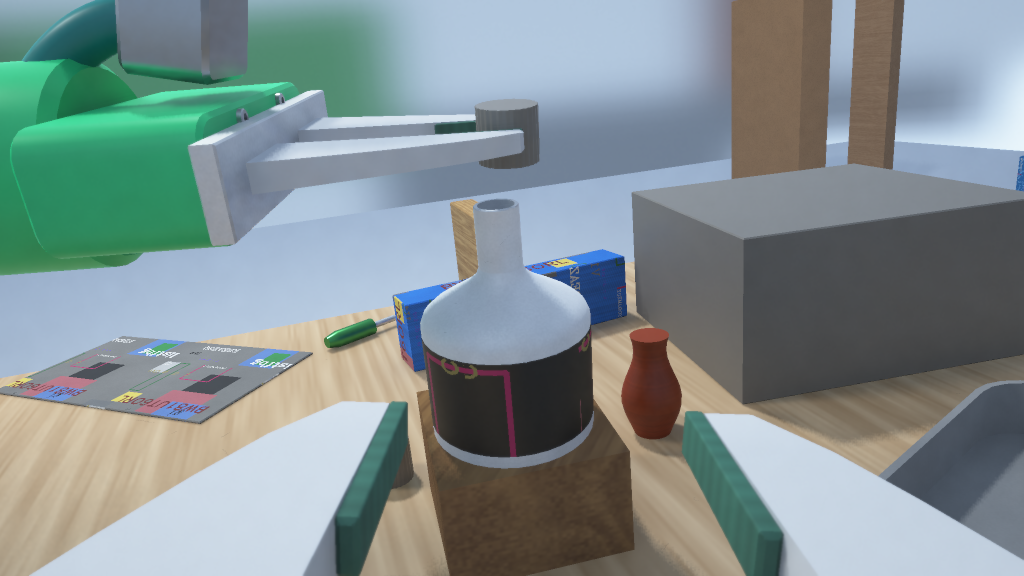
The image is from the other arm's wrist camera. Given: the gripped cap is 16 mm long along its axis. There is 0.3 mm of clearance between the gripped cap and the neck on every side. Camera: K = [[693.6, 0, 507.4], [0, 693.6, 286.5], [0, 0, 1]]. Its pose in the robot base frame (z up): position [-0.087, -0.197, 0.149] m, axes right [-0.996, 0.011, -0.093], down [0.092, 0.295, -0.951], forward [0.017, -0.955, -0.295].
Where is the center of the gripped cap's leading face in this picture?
[509, 160]
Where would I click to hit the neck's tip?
[495, 204]
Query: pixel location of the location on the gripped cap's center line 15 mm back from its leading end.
[506, 108]
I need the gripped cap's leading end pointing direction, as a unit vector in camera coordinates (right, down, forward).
[0.05, 0.91, 0.42]
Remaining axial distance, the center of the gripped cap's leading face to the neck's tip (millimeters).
12.2 mm
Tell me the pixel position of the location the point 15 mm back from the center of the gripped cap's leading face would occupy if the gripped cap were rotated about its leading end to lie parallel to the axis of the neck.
[505, 108]
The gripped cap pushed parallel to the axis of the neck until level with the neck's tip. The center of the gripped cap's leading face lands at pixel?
[512, 201]
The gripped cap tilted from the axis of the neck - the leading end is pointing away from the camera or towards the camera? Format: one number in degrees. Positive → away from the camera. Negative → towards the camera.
3
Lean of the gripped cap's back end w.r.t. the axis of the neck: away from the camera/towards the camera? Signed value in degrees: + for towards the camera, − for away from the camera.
3
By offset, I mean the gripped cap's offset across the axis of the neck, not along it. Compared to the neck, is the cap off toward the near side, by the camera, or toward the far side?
Toward the far side, 1.8 mm.
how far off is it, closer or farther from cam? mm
farther, 1.8 mm
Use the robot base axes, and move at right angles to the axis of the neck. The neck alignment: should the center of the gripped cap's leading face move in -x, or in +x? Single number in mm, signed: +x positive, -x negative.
4.9
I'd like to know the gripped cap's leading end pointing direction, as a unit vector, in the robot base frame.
[0.04, -0.13, -0.99]
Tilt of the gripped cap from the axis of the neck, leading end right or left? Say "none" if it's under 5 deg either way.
none
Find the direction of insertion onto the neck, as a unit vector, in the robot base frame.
[0.02, -0.09, -1.00]
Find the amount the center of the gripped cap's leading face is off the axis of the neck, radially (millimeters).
5.2 mm
